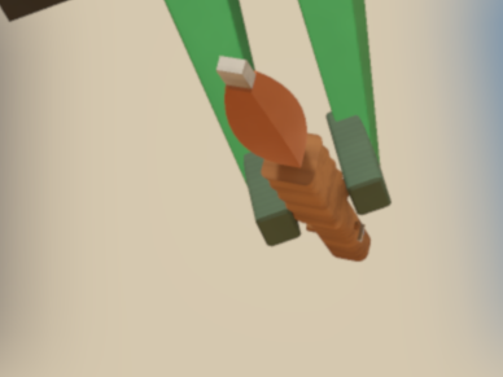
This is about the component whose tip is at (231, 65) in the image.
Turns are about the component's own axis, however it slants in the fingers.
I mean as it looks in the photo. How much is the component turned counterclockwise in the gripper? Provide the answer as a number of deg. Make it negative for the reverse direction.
-30.6
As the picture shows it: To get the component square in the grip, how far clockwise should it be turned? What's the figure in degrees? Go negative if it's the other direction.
-30.6
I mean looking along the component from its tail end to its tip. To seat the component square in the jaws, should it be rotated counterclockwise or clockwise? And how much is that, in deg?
30.6 deg clockwise
